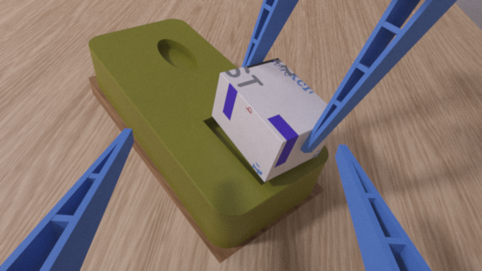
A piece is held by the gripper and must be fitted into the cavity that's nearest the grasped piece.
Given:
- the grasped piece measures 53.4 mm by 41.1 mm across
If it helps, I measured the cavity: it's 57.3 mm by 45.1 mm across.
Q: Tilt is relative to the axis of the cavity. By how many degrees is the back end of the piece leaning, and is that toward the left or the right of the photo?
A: 4.7°, toward the right.

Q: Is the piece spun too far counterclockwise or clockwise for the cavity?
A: Clockwise

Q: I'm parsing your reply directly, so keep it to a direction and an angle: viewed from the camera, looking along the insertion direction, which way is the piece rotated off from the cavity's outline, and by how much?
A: clockwise 2.7°

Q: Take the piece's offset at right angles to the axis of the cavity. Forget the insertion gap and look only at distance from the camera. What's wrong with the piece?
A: Too close to the camera.

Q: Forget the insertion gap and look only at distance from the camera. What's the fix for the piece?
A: Move it away from the camera.

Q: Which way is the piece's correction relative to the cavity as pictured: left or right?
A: Left

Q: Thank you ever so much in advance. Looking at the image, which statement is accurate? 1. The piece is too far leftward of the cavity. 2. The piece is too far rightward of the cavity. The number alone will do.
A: 2

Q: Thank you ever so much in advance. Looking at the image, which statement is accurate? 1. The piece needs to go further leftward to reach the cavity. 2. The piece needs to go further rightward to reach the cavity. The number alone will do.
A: 1
